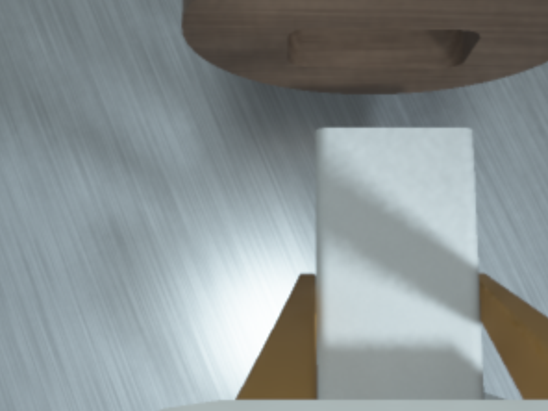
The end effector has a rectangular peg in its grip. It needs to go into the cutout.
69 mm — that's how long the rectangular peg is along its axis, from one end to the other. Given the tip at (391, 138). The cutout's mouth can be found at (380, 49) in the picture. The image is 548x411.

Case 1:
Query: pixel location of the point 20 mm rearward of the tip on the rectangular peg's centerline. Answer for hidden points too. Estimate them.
(393, 243)
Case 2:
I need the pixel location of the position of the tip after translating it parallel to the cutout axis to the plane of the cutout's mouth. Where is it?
(389, 79)
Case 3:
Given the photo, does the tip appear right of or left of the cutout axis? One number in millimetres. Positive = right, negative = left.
+2
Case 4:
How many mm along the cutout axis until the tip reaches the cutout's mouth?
12 mm
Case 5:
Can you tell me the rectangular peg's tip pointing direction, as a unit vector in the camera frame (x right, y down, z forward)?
[0.00, -0.98, 0.21]
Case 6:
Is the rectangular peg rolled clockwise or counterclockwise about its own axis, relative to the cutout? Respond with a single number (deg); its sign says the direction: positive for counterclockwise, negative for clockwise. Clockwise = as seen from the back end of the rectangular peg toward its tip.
+2
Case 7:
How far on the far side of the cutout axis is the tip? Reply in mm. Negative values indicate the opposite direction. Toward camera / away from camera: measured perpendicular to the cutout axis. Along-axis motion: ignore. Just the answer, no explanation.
+17
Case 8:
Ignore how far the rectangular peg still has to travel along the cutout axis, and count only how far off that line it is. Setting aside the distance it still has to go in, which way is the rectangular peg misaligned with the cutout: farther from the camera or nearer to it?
Farther
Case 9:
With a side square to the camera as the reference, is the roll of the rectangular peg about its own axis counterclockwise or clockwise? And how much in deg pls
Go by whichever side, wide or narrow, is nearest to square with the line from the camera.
clockwise, 6°
